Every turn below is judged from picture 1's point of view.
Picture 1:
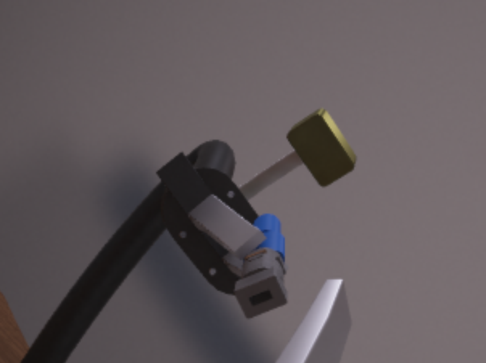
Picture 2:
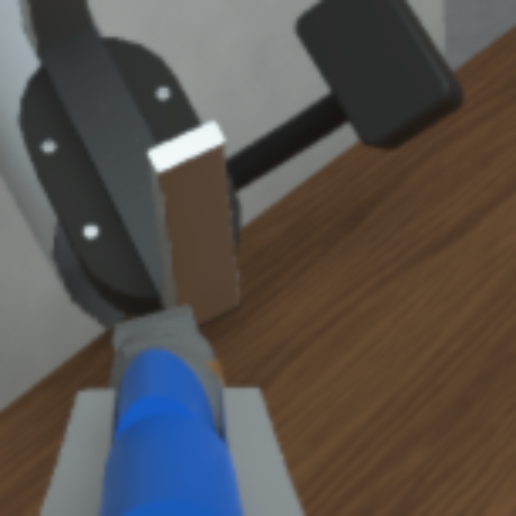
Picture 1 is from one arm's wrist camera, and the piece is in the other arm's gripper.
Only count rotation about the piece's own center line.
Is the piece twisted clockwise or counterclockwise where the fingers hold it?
Clockwise
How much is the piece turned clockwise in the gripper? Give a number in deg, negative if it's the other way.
14
